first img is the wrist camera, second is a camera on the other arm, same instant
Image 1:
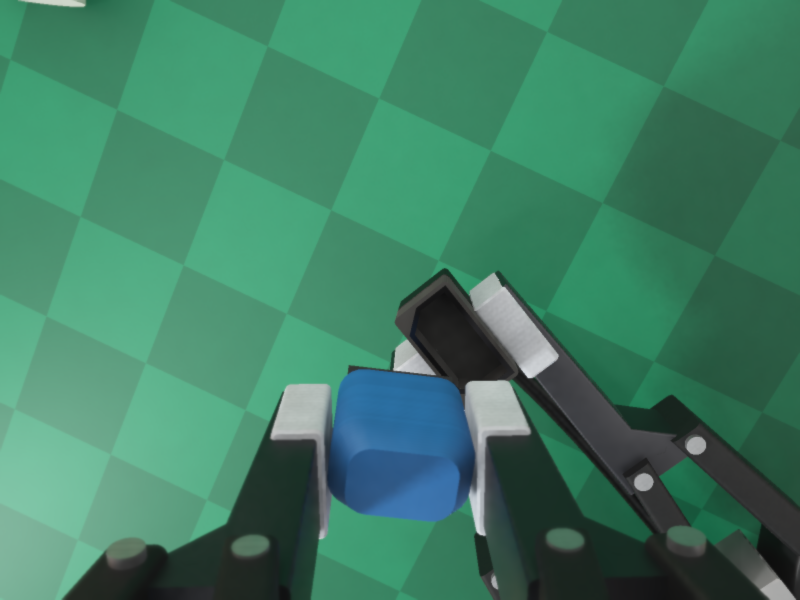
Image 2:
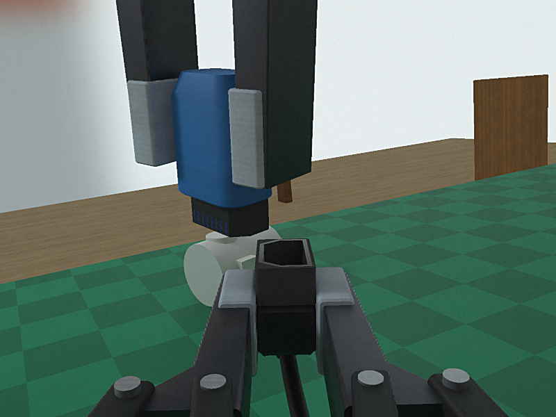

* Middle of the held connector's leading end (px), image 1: (397, 393)
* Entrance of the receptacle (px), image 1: (456, 347)
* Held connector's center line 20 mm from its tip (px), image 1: (399, 433)
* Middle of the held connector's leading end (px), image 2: (226, 224)
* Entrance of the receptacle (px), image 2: (284, 252)
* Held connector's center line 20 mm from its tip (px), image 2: (222, 152)
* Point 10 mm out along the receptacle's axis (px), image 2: (283, 216)
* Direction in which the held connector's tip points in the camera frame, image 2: [0.02, 0.94, 0.33]
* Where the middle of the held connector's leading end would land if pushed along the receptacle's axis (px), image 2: (227, 252)
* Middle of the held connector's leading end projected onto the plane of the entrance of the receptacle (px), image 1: (399, 383)
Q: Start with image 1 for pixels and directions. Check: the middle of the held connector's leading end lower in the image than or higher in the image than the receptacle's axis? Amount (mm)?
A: 8.7 mm lower
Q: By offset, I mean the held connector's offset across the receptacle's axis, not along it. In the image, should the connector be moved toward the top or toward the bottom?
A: Top
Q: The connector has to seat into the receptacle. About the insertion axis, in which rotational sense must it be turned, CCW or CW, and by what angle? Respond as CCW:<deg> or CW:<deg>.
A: CW:44
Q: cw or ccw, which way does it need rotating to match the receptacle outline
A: cw
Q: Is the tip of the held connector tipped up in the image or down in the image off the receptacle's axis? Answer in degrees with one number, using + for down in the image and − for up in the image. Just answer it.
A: -5
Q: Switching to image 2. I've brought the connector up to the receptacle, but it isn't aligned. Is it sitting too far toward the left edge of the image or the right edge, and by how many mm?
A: The left edge, 15.5 mm
